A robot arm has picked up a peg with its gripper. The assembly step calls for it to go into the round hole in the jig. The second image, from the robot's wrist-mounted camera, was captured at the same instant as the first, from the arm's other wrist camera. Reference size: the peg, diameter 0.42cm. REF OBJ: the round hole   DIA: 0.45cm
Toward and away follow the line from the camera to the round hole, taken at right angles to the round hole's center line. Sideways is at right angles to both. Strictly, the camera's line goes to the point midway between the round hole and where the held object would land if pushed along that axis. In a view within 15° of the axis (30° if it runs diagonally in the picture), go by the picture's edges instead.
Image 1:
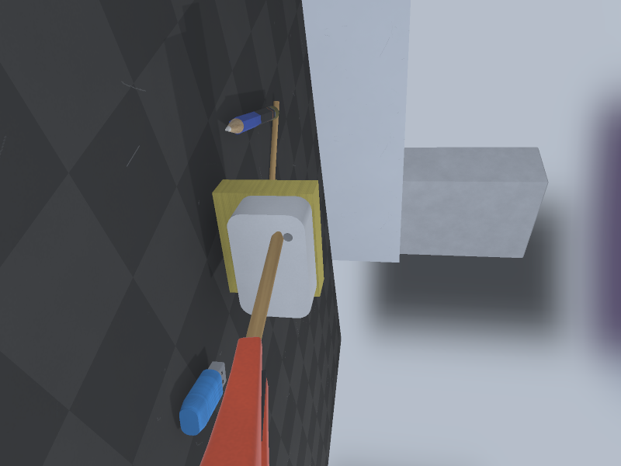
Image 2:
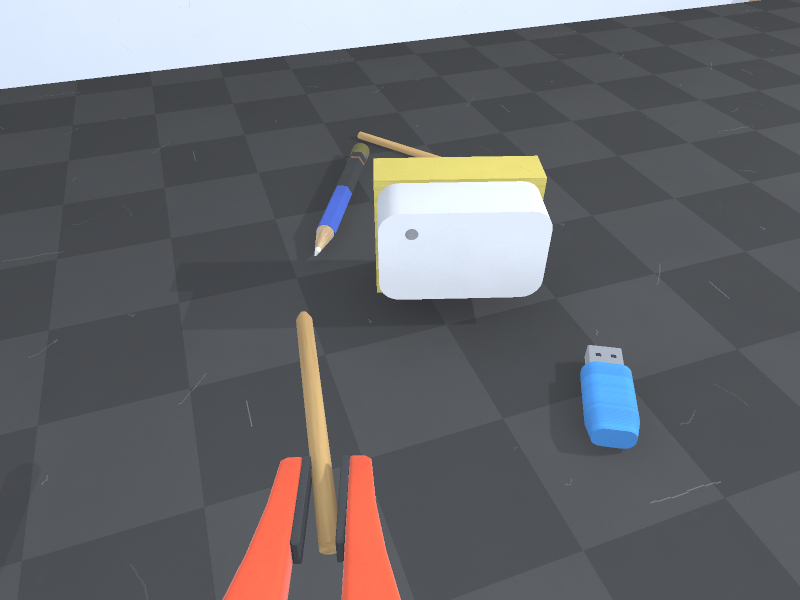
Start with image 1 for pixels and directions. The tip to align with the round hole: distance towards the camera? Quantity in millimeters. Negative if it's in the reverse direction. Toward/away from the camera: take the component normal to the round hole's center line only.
-32.5
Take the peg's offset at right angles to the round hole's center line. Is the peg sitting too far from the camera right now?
No
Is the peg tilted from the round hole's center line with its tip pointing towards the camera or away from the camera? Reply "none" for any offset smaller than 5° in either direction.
towards
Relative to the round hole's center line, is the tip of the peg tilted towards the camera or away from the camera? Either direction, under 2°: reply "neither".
towards
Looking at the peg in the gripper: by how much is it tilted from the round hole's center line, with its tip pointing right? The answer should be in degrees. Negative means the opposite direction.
-7
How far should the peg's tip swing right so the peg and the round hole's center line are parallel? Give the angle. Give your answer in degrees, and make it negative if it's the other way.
7
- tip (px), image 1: [278, 233]
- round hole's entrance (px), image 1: [287, 237]
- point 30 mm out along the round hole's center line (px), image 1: [273, 274]
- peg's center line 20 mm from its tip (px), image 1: [268, 275]
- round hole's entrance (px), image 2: [411, 234]
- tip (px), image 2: [303, 314]
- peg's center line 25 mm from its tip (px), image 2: [311, 380]
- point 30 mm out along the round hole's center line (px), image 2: [416, 291]
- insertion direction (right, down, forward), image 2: [-0.03, -0.65, 0.76]
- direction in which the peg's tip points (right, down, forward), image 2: [-0.19, -0.60, 0.78]
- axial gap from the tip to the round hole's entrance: 50.7 mm
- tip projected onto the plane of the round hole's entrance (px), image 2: [316, 211]
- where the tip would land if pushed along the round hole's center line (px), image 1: [304, 174]
